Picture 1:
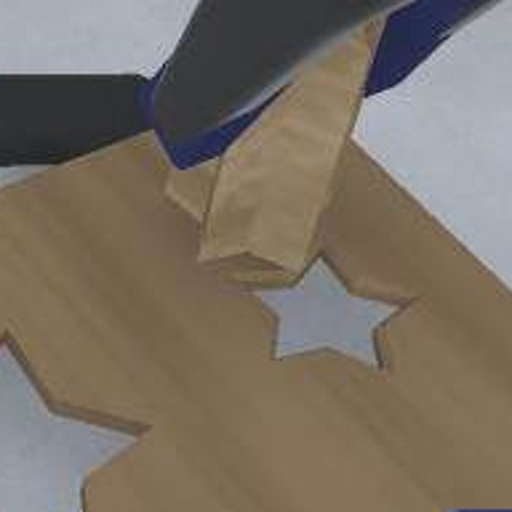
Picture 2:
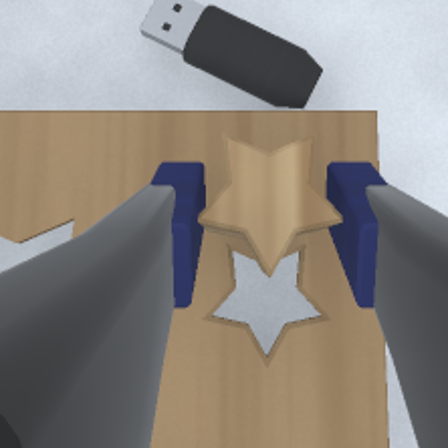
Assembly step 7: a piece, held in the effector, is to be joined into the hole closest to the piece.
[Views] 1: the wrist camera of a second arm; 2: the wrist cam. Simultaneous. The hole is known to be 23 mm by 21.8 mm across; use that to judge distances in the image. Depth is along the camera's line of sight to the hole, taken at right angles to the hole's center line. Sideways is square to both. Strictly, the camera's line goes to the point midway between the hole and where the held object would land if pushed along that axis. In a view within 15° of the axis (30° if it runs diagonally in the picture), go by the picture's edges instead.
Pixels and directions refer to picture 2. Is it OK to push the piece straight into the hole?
No. Move the piece 1 mm right and 17 mm toward the bottom of the picture. Then guide it straight in.
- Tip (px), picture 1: (245, 221)
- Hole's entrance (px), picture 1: (328, 305)
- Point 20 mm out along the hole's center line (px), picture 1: (365, 197)
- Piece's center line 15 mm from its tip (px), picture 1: (269, 139)
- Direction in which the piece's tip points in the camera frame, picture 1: [-0.03, 0.61, 0.79]
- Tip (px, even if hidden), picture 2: (261, 214)
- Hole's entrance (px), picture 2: (266, 298)
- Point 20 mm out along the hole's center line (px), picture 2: (271, 306)
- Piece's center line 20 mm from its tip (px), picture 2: (265, 206)
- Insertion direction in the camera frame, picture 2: [0.00, 0.16, 0.99]
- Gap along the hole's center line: 1 mm
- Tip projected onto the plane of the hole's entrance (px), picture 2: (261, 214)
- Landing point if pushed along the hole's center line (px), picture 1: (244, 227)
